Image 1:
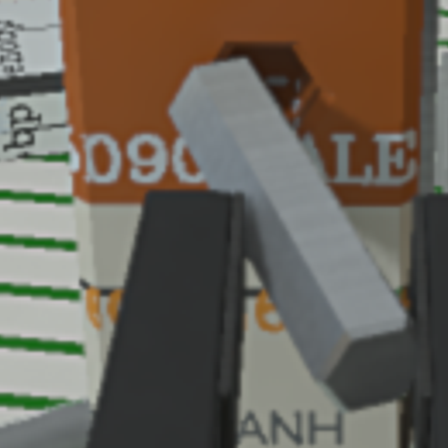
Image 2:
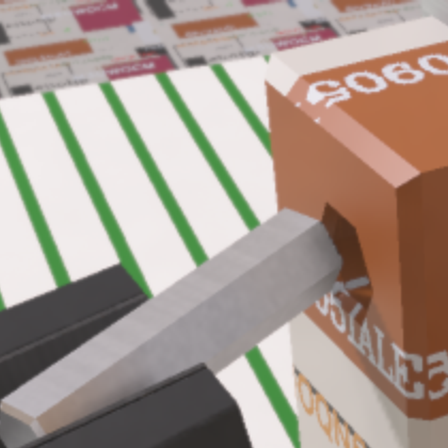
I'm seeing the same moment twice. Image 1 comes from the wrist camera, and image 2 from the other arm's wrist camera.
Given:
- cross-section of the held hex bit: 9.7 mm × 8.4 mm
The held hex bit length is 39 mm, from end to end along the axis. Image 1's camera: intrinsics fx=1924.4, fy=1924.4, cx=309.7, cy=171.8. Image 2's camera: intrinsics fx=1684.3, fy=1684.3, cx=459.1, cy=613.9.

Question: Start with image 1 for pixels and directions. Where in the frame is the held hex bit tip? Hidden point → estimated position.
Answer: (217, 98)
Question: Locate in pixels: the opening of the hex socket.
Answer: (263, 97)
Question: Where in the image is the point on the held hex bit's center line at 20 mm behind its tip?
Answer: (291, 225)
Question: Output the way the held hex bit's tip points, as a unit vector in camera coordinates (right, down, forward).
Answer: [-0.34, -0.55, 0.76]
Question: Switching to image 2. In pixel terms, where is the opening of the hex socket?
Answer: (344, 264)
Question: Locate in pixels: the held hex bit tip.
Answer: (312, 246)
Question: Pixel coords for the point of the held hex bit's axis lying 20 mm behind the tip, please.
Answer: (174, 343)
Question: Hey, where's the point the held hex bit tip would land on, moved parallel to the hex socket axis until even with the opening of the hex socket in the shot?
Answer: (326, 242)
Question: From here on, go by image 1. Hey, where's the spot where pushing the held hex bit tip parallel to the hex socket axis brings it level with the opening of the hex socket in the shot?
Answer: (219, 90)
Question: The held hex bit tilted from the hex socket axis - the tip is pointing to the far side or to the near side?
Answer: Near side
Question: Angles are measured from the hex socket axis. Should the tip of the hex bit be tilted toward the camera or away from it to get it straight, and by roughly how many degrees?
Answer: Away from the camera, 4°
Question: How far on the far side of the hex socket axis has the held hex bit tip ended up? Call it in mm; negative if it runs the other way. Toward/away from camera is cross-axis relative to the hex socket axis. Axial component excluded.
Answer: -0.2
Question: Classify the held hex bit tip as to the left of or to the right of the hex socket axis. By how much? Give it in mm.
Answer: 4.1 mm left
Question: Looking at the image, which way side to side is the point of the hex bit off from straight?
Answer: Left
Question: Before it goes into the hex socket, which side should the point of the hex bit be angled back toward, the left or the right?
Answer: It should be angled back toward the right.
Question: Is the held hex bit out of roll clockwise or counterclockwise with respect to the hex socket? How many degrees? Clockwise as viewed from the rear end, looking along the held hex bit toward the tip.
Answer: 1° clockwise
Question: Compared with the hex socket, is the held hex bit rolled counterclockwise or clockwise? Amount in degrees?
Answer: 1° clockwise
